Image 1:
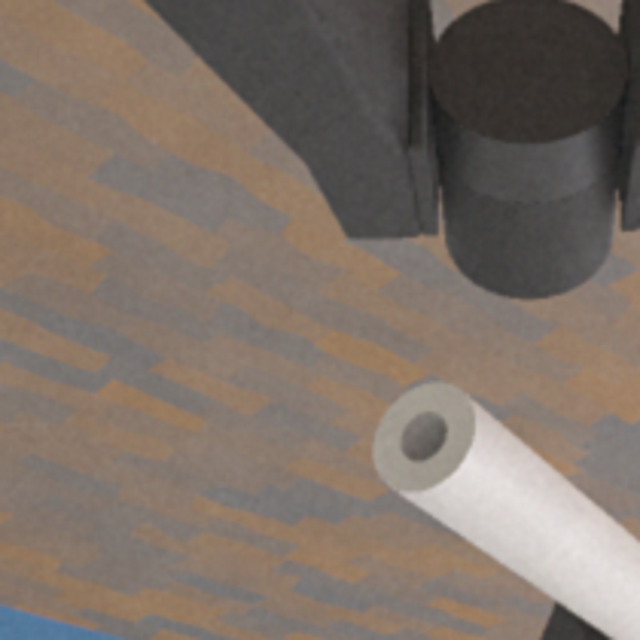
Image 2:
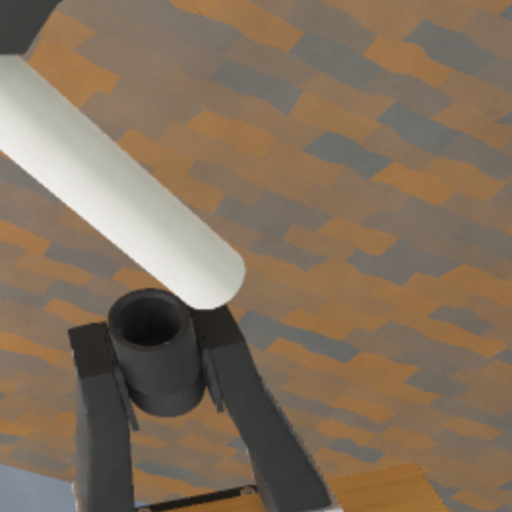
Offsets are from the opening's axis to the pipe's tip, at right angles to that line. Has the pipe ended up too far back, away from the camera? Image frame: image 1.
No

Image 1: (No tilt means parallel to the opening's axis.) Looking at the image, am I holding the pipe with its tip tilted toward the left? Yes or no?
Yes

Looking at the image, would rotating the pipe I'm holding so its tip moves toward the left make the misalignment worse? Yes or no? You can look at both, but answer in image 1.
Yes

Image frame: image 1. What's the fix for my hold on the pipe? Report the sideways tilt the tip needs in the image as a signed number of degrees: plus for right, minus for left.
27°

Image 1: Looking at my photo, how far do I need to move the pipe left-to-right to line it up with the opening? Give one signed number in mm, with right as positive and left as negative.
+15.9 mm

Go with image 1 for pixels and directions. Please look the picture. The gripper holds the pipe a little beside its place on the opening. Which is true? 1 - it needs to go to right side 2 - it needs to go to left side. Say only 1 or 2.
1

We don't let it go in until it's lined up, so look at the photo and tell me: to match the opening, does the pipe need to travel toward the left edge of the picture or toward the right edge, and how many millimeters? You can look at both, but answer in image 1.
Toward the right edge, 15.9 mm
